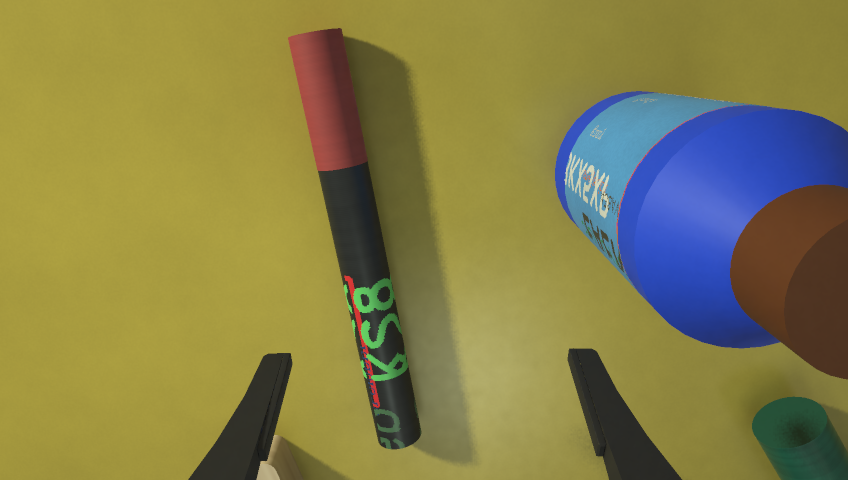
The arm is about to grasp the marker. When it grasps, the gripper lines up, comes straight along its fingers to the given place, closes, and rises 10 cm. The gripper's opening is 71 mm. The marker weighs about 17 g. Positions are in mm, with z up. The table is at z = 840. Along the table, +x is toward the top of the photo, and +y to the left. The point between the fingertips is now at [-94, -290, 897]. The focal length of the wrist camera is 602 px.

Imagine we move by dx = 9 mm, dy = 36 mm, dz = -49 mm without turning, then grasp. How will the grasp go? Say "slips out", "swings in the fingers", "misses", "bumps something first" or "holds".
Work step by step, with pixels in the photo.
Open fingertips: [213, 264] and [426, 261]
Their height above the table: 8 mm
Way in: clear.
The fingers overlap it by 9 mm from their tips.
Width at the pads: 15 mm
Once gripped, the pads press on it about 5° from head-on.
Weight: about 17 g
Center of mass: [361, 253]
The pads can hold that.
Answer: holds

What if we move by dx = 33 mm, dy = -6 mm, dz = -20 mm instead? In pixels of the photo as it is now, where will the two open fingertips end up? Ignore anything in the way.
[323, 215] and [581, 210]

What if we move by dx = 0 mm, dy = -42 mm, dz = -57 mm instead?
[447, 281] and [651, 277]
